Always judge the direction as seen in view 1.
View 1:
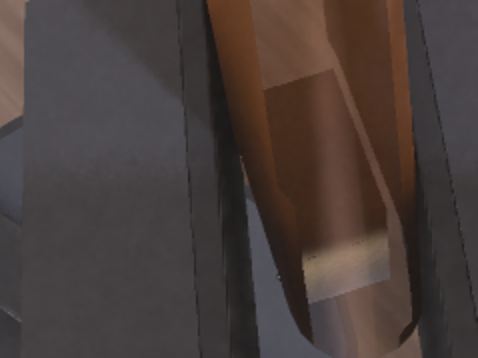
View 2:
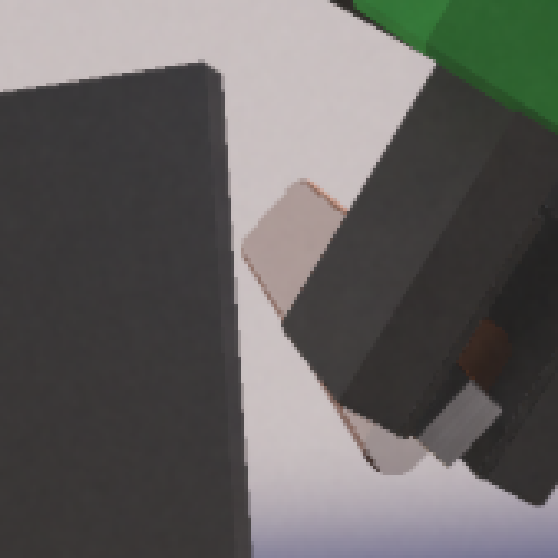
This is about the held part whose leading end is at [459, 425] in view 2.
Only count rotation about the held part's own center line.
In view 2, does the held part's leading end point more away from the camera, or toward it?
Toward
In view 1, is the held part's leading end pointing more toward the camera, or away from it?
Away
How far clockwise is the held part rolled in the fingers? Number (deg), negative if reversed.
-12
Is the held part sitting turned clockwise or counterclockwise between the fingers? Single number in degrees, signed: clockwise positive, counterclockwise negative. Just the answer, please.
-12
